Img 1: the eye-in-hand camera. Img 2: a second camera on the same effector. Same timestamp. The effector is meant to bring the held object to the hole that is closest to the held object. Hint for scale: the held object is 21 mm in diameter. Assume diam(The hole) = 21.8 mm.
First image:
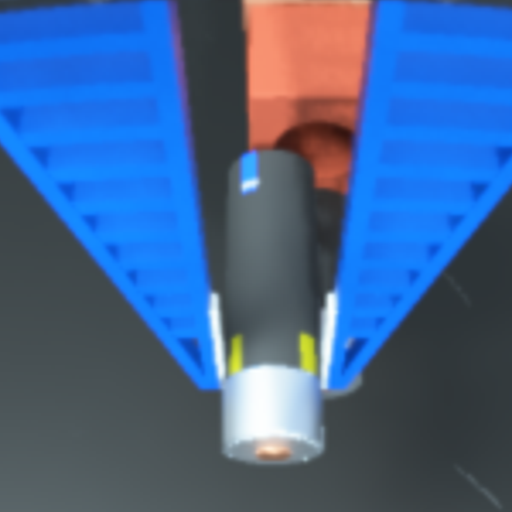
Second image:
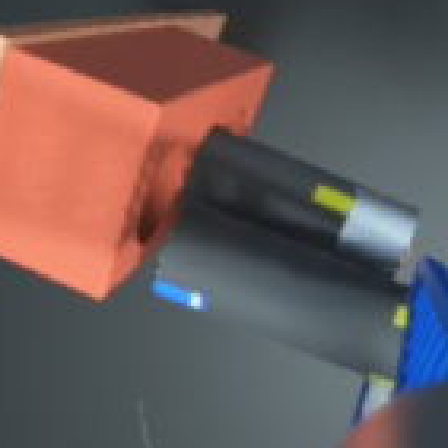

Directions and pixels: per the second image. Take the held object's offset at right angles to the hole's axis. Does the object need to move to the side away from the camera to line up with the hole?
No

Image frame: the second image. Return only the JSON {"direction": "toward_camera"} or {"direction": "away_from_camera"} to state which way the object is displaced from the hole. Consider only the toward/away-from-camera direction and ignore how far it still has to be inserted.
{"direction": "away_from_camera"}

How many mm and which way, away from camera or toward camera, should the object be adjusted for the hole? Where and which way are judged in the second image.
7 mm toward the camera.

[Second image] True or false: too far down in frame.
True
